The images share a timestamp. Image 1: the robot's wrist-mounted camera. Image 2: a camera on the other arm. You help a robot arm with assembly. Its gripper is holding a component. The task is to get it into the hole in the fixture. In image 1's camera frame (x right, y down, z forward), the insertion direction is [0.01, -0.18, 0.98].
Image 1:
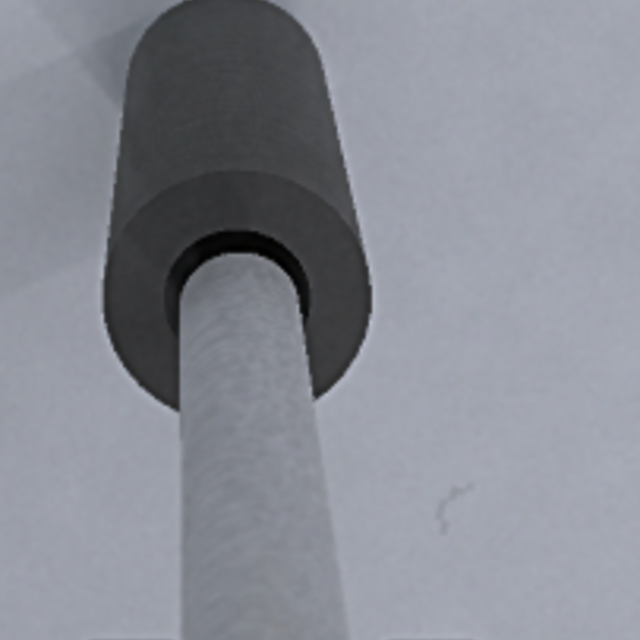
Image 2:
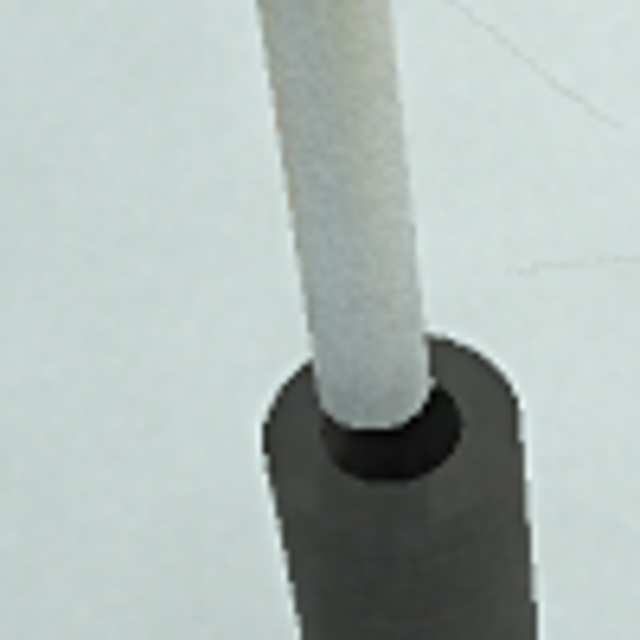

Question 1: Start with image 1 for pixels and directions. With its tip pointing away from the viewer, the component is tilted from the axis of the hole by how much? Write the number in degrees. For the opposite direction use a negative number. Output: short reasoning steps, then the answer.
Tip at (239, 309)
30 mm back along its center line: (260, 579)
If it were straight, that would be at (253, 576)
The difference has a component of 3.0 px away from the viewer
At about 19.47 px/mm, that's 3.0 / 19.47 = 0.2 mm
Its tail end leans asin(0.2 / 30) = 0° that way
Final answer: 0

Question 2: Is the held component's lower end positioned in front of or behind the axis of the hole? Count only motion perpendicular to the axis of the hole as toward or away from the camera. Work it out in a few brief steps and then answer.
Image 1: tip at (239, 309), hole at (236, 299)
Image 2: tip at (374, 386), hole at (391, 428)
Let g be the gap along the axis, d the offset away from image 1's camera, and s the offset to the right in image 1
s ≈ 0.1 mm
In image 1 it looks 0.6 mm out along the axis: 0.4 g + 0.92 d = 0.6
In image 2 it looks 2.9 mm out along the axis: 0.64 g - 0.42 d + 0.64 s = 2.9
Solving: g = 3.8 mm, d = -1.0 mm
Final answer: in front
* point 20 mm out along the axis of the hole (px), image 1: (245, 451)
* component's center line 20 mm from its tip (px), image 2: (346, 169)
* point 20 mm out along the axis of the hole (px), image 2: (362, 221)
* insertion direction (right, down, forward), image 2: [0.03, 0.69, 0.72]
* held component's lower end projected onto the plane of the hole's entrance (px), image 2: (379, 422)
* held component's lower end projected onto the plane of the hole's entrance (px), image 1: (237, 284)

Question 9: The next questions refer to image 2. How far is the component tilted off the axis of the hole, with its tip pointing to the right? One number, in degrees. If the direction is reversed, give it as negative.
-1
